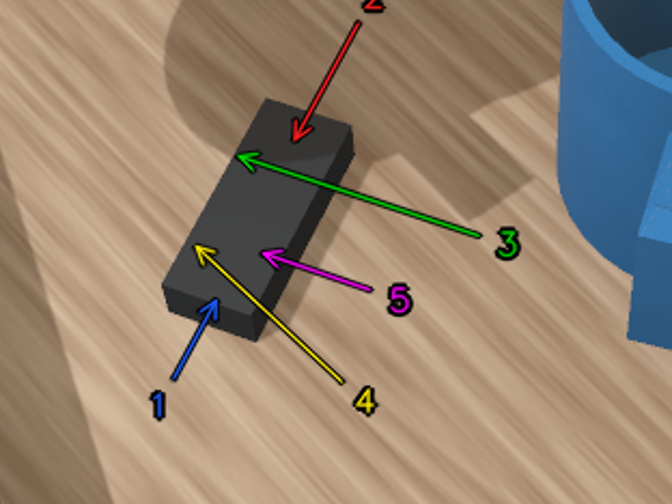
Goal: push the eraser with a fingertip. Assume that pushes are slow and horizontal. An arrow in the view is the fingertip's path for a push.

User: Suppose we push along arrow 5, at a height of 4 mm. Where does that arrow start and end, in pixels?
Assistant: From [370, 289] to [263, 253]

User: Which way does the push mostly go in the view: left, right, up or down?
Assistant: left

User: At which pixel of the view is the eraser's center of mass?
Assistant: [261, 217]

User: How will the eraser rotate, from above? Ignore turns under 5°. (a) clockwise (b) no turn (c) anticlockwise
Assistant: a
